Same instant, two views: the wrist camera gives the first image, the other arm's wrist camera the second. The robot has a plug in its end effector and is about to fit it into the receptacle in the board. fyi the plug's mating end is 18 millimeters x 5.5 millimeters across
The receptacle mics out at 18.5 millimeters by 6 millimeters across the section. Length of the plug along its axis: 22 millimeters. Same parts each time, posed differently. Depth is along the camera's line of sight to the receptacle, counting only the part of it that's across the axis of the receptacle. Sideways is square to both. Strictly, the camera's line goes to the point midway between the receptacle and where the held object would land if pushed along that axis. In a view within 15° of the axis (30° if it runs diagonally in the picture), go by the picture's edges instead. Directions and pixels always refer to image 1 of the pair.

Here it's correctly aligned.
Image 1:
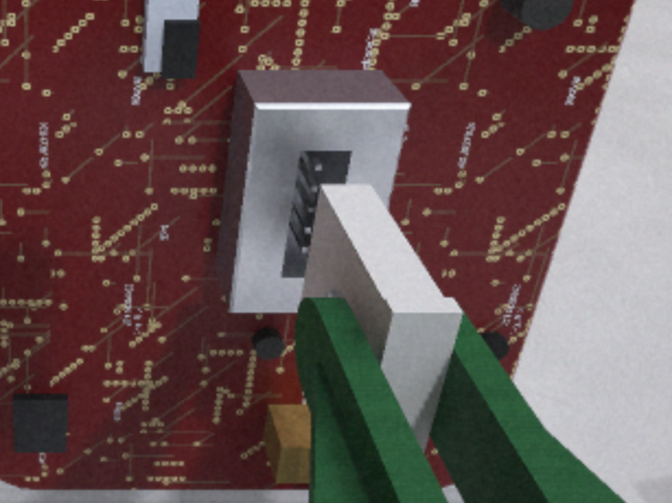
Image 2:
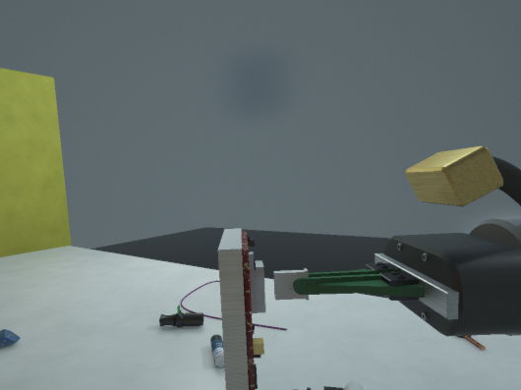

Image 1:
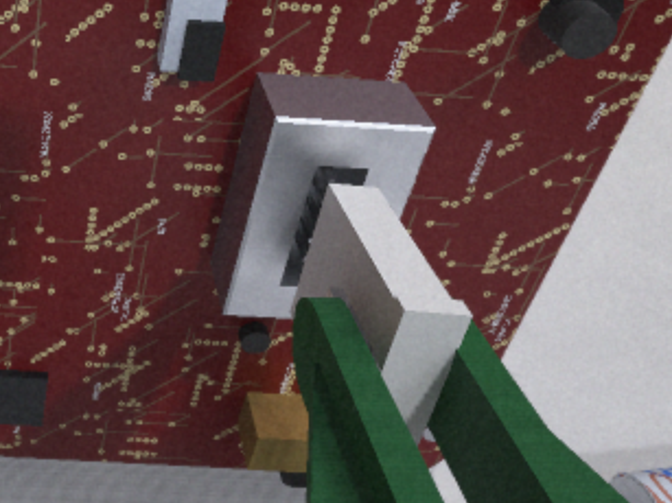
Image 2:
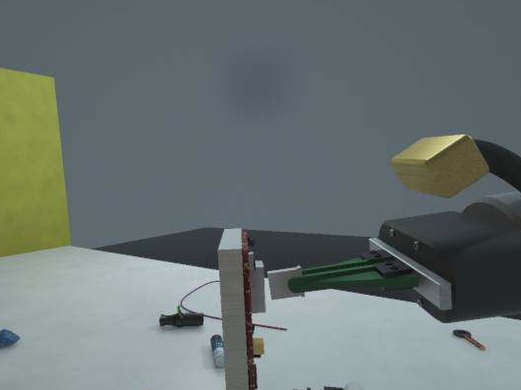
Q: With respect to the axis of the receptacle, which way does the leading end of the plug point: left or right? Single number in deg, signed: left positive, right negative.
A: 3
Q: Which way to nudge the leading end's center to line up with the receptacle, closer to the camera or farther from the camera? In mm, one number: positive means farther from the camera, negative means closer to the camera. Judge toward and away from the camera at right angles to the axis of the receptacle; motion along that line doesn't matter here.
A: -0.1
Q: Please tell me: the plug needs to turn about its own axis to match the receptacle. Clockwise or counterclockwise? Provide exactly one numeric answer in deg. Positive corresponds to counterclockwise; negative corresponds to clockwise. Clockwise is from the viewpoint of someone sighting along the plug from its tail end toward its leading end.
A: 2
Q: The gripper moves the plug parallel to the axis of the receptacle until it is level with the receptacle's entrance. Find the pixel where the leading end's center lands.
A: (322, 230)

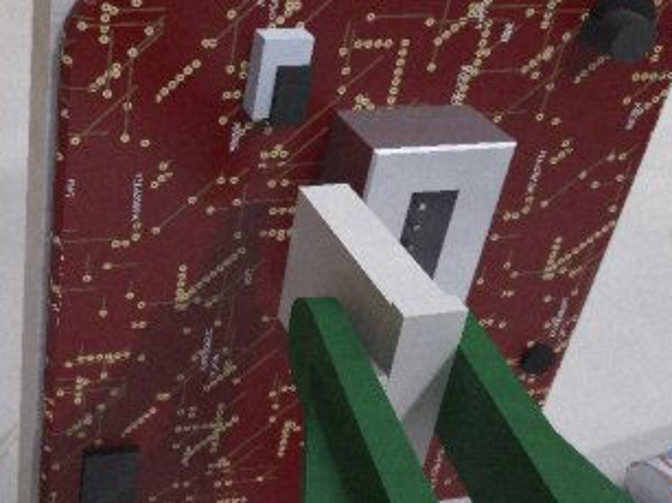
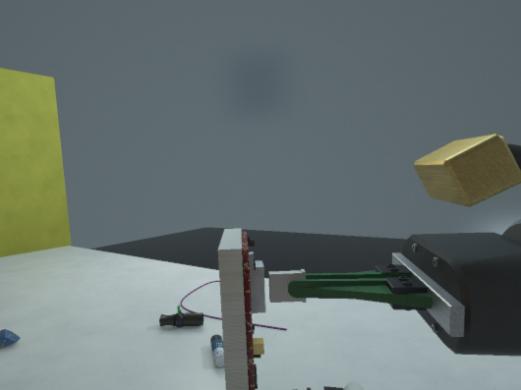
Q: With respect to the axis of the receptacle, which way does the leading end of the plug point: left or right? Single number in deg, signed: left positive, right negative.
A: 0
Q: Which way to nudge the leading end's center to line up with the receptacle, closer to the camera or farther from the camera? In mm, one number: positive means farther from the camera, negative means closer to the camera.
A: 13.1
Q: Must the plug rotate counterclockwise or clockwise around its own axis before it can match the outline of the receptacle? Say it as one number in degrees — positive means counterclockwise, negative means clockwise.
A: -2
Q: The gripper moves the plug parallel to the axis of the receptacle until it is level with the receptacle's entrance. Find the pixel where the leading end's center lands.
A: (301, 238)
